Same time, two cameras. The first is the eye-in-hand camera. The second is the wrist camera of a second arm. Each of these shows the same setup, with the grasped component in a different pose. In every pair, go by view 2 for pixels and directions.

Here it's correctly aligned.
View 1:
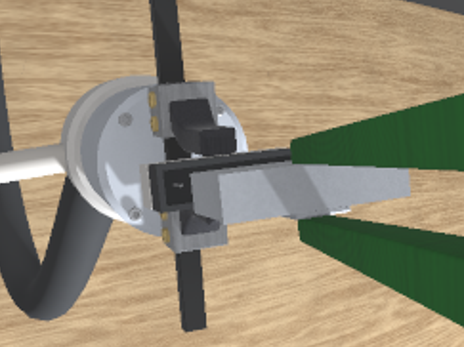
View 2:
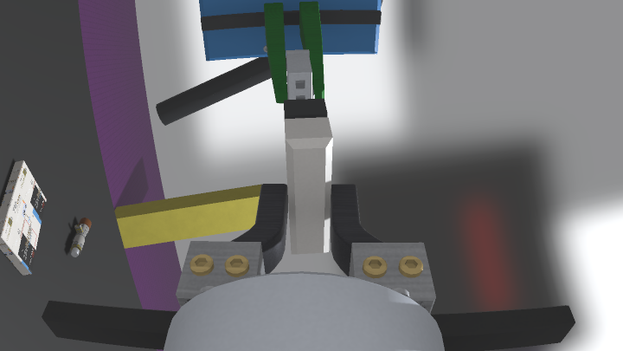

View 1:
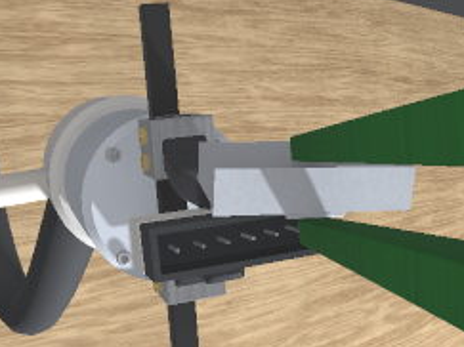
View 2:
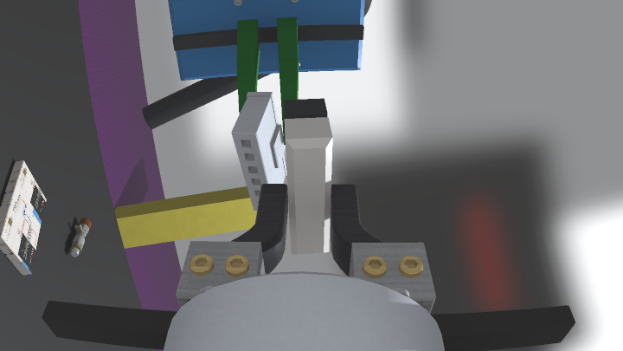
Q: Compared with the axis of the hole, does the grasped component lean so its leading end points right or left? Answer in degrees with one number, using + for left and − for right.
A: 13
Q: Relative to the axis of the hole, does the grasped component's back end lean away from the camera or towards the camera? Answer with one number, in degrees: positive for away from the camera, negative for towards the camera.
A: -10
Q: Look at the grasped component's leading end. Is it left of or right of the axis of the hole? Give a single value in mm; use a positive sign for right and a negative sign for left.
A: -17.0
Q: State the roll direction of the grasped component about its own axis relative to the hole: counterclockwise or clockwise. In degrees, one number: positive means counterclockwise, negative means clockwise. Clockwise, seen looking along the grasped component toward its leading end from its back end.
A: -5
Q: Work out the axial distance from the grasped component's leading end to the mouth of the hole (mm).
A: 4.9
